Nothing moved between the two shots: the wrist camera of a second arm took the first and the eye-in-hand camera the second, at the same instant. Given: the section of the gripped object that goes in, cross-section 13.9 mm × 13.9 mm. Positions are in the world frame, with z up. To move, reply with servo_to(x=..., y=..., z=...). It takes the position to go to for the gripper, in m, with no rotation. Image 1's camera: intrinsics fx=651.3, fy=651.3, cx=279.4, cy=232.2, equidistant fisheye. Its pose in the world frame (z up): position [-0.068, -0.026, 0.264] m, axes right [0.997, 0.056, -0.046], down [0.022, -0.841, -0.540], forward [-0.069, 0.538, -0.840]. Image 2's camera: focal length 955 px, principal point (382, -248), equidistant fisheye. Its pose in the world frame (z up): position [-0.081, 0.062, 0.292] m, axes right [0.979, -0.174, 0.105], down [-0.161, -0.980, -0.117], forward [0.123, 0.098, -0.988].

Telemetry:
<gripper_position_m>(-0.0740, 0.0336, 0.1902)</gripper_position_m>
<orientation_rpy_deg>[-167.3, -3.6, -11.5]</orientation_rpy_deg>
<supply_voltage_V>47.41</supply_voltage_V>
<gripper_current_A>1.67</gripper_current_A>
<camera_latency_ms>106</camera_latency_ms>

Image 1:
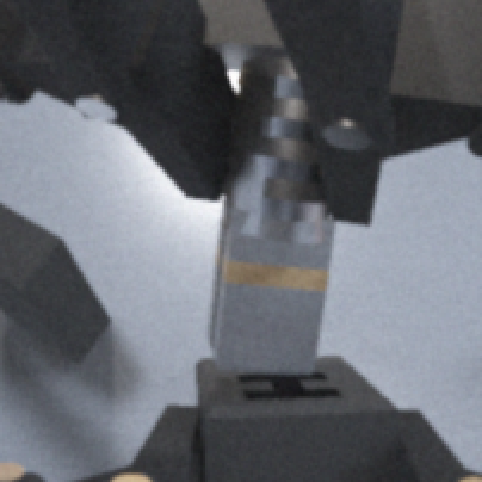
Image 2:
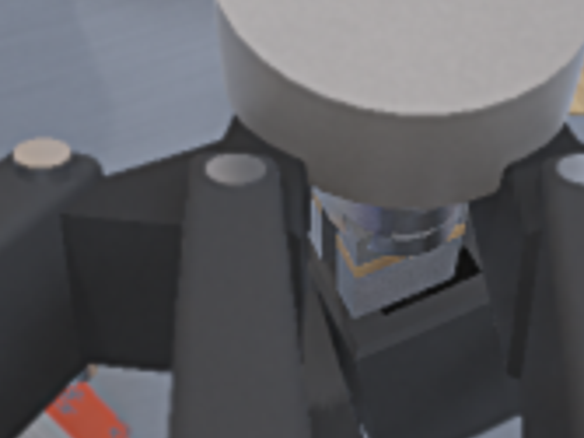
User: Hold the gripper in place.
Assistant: servo_to(x=-0.0740, y=0.0336, z=0.1902)
